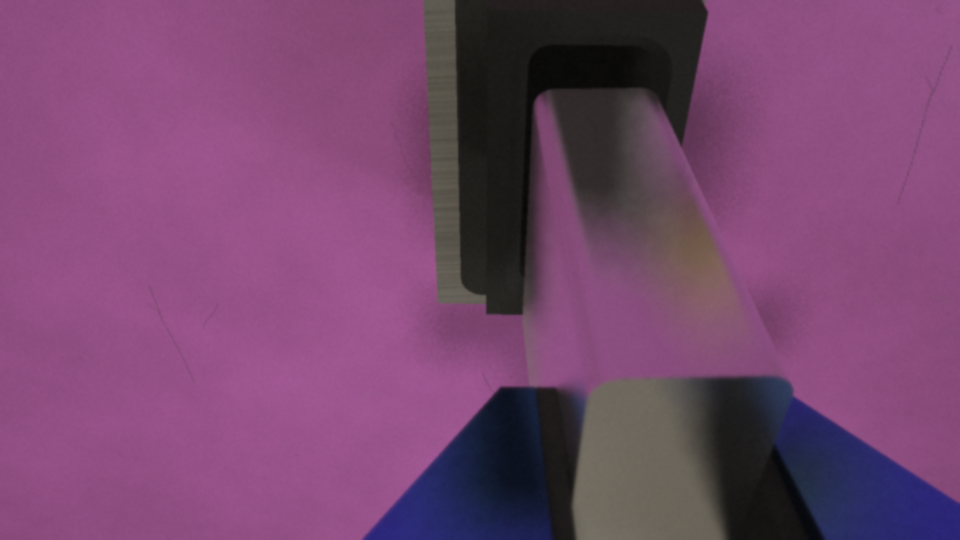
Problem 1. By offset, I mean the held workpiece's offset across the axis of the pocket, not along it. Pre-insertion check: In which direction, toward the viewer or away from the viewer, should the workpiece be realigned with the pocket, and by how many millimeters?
Away from the viewer, 1 mm

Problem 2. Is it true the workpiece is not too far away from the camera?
Yes

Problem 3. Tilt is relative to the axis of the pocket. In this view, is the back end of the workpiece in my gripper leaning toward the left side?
No

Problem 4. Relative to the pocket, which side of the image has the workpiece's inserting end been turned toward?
Left
